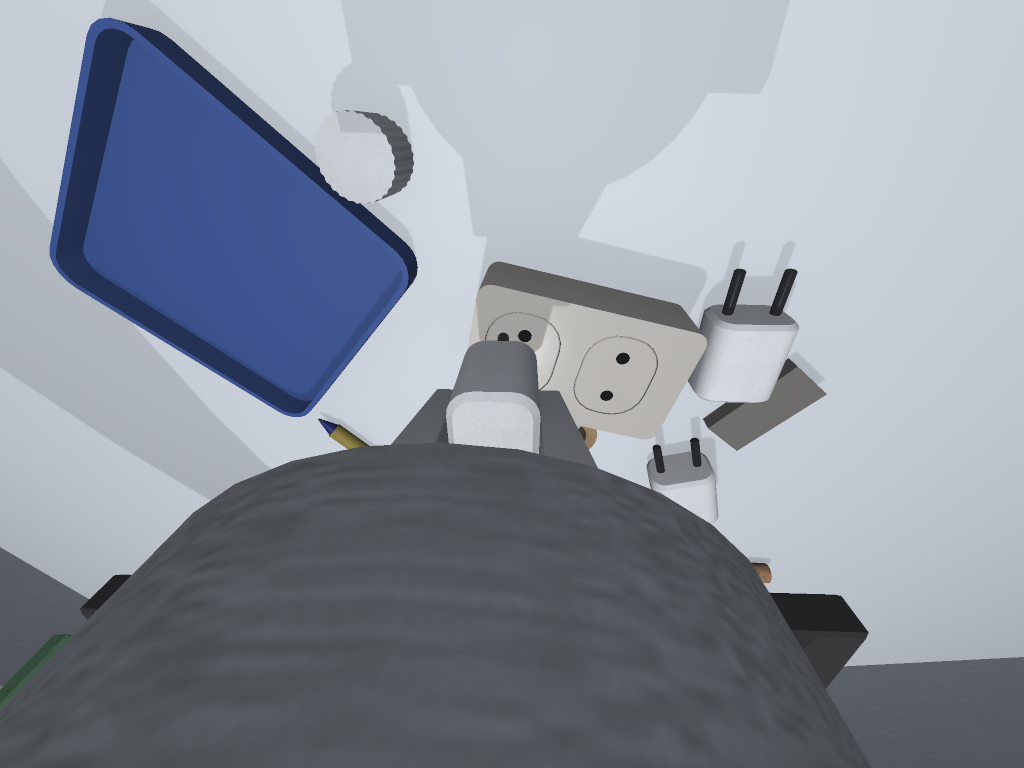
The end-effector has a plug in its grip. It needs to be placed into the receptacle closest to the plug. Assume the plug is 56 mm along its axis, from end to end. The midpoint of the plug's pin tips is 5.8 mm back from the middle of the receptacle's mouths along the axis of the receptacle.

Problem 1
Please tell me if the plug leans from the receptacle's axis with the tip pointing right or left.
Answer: left
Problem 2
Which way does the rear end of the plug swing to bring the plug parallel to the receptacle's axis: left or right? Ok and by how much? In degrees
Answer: 2° left
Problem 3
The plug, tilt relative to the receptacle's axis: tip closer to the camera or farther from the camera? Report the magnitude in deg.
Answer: 5° farther
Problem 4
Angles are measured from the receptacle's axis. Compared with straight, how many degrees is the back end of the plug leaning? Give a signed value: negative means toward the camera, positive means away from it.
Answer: -5°
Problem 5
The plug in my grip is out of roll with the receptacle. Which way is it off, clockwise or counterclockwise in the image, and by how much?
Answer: Counterclockwise, by 12°.
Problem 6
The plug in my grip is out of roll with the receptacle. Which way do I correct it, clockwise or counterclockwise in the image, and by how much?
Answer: Clockwise, by 12°.
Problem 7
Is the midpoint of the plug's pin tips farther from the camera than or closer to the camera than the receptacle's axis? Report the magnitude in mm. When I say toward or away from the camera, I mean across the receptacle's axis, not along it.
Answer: 0.7 mm closer
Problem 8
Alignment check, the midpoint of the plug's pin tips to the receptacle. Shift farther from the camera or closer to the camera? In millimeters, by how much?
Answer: 0.7 mm farther
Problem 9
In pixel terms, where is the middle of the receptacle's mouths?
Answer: (519, 356)
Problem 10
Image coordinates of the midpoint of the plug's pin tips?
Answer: (503, 359)
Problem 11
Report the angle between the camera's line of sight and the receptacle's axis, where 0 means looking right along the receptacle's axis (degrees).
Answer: 29
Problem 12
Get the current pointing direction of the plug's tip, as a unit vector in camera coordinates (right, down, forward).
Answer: [0.03, -0.48, 0.88]
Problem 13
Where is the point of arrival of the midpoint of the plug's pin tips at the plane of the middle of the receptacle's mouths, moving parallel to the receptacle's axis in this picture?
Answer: (505, 352)
